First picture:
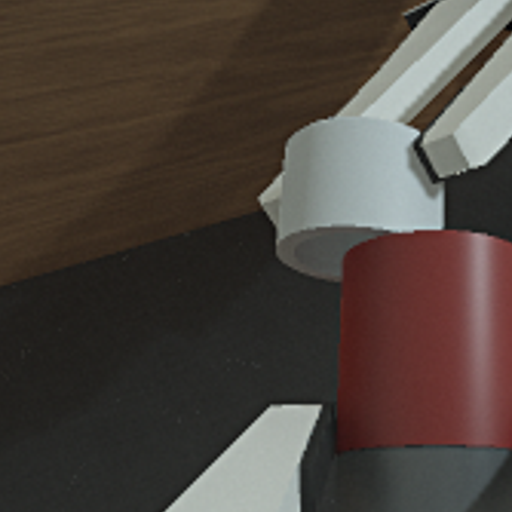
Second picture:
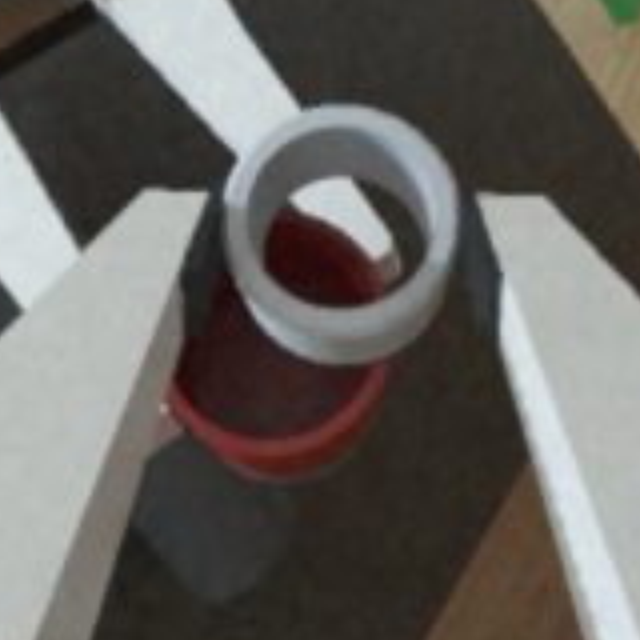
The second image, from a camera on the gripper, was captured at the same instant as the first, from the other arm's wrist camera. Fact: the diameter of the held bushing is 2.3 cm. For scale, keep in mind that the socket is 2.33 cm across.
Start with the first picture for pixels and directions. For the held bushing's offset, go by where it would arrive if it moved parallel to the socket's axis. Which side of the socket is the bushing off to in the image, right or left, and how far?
Left, 10.7 mm

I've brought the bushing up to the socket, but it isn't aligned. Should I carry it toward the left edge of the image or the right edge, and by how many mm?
The right edge, 10.7 mm

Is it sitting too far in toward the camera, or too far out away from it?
Too far in toward the camera

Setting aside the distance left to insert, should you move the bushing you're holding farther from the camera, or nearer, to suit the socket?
Farther

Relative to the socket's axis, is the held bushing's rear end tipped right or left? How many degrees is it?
2° right
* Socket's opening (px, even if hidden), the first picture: (435, 265)
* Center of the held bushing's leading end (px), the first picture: (359, 258)
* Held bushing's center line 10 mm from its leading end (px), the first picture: (363, 192)
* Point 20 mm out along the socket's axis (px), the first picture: (435, 137)
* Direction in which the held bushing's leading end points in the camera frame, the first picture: [-0.03, 0.96, -0.28]
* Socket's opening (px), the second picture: (270, 325)
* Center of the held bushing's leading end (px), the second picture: (343, 256)
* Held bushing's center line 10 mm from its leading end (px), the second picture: (341, 231)
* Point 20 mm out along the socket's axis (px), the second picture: (256, 277)
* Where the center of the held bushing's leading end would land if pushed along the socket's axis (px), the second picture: (343, 257)
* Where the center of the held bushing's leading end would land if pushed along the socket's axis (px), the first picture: (358, 261)

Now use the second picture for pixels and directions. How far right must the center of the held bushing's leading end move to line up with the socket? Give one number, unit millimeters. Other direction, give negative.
-7.9
